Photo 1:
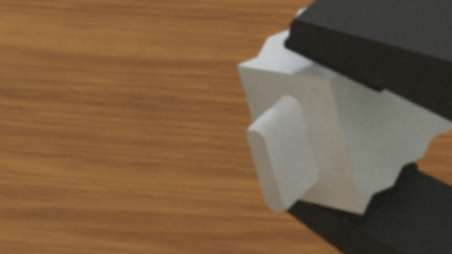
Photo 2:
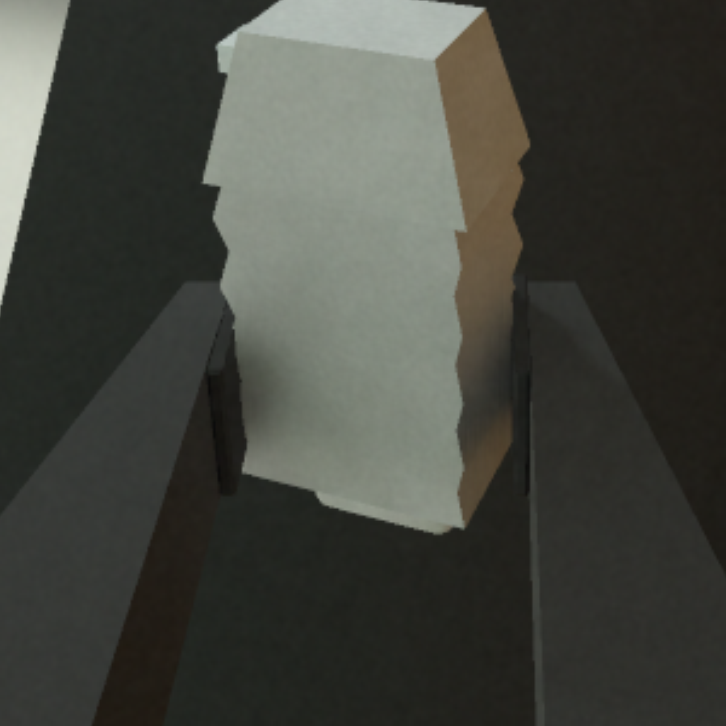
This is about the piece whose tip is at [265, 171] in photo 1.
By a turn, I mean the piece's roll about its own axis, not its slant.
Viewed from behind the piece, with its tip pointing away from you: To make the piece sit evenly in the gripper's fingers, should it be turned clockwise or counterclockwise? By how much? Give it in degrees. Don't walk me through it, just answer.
20° counterclockwise
